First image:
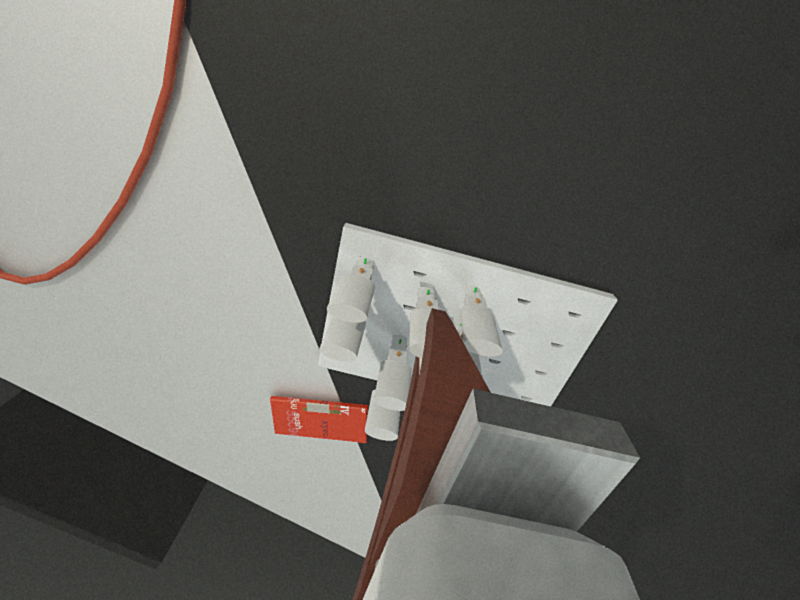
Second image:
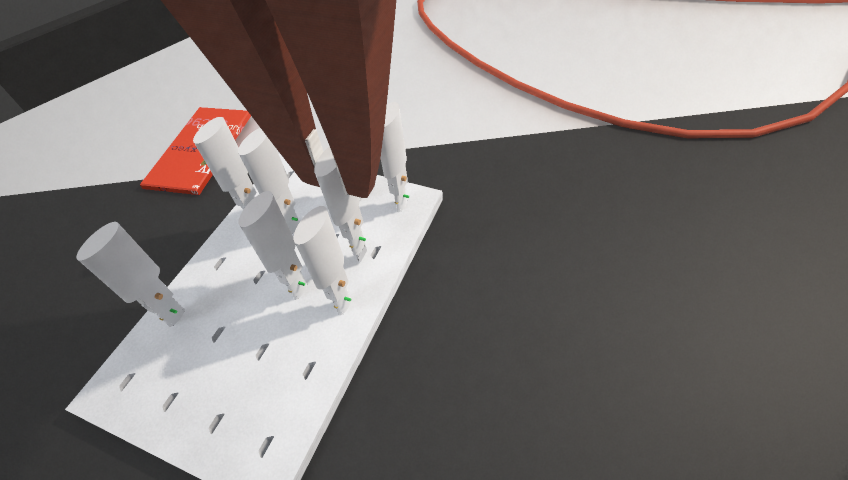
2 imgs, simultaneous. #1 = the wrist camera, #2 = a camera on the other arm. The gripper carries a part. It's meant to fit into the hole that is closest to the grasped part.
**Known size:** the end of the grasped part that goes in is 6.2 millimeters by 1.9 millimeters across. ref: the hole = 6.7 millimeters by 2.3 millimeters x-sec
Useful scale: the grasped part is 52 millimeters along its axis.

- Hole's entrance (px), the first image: (419, 274)
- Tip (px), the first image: (425, 284)
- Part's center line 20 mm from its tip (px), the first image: (427, 306)
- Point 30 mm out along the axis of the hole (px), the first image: (417, 308)
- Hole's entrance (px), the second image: (375, 251)
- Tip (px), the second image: (361, 256)
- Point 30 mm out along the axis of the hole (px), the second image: (361, 199)
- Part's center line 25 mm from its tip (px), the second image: (348, 215)
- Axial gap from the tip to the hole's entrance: 0.001 m
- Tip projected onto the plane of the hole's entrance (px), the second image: (362, 257)
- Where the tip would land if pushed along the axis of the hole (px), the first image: (425, 283)
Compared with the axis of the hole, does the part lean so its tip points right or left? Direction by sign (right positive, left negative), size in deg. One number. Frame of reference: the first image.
-2
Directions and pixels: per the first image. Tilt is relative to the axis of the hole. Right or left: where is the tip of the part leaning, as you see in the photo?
left
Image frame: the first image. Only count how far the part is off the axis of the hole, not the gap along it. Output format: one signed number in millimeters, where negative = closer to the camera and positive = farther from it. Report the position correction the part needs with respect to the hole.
-4
